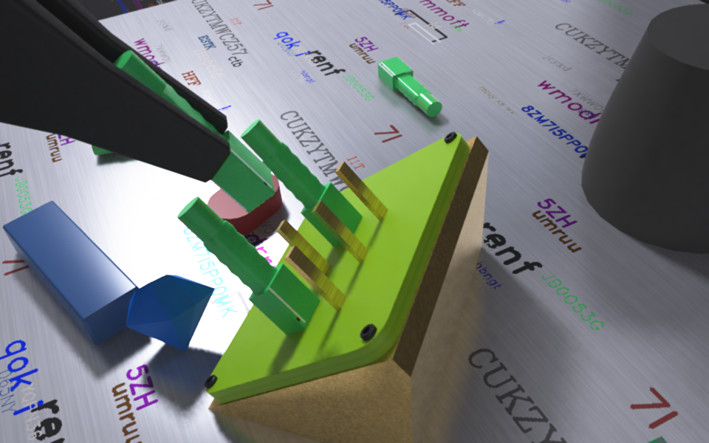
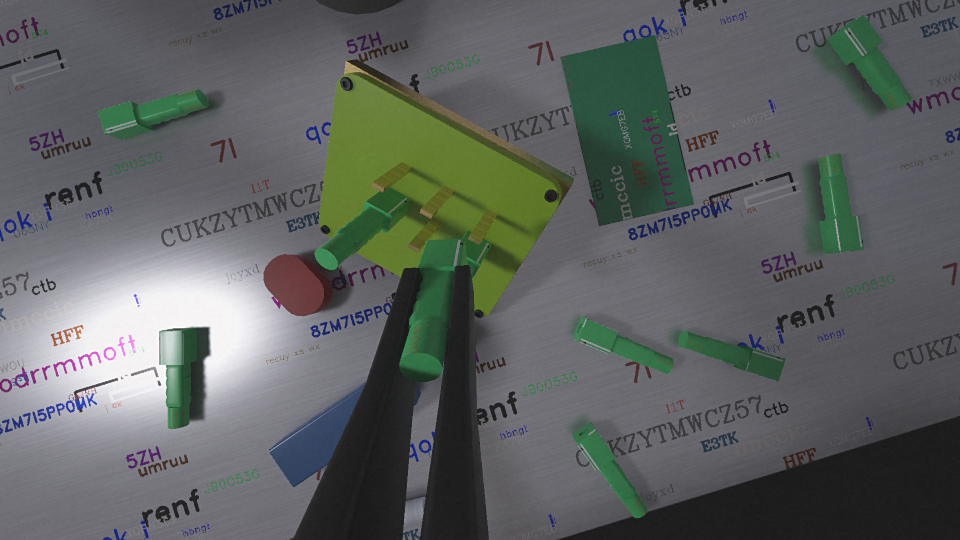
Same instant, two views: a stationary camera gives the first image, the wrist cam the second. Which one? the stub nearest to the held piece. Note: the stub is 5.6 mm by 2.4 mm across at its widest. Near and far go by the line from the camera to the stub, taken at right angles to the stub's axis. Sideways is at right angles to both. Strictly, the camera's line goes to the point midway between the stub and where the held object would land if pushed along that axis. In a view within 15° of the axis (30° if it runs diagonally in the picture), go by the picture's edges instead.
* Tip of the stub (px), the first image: (289, 252)
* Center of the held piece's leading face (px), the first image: (259, 191)
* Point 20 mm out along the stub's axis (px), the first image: (247, 209)
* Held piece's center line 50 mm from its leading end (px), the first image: (141, 83)
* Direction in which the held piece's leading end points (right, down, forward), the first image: [0.58, 0.57, 0.58]
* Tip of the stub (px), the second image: (474, 240)
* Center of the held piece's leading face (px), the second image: (447, 252)
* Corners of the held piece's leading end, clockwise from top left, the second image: (426, 239), (464, 237), (467, 264), (430, 265)
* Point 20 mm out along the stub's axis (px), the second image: (458, 265)
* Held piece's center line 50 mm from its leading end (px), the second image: (426, 344)
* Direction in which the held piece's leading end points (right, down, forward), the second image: [0.03, -0.52, 0.85]
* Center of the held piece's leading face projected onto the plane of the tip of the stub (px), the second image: (466, 226)
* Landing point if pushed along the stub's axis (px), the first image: (304, 236)
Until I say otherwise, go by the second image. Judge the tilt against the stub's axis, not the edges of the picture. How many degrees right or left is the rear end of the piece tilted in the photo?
11° right.
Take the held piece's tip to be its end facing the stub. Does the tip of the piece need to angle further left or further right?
Further right
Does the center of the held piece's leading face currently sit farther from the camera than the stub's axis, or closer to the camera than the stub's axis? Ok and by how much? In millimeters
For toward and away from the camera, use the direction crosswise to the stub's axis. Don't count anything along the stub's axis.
Closer, 3.4 mm
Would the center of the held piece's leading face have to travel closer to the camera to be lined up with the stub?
No
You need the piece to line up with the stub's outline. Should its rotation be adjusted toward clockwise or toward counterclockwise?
It should be adjusted toward clockwise.
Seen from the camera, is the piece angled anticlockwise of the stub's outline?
Yes
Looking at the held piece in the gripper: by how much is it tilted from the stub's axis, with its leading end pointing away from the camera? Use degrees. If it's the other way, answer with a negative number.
11
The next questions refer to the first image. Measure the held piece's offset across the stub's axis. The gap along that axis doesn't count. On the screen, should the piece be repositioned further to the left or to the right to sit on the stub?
It should be repositioned further to the left.
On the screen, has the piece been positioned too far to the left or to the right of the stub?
It has been positioned too far to the right.
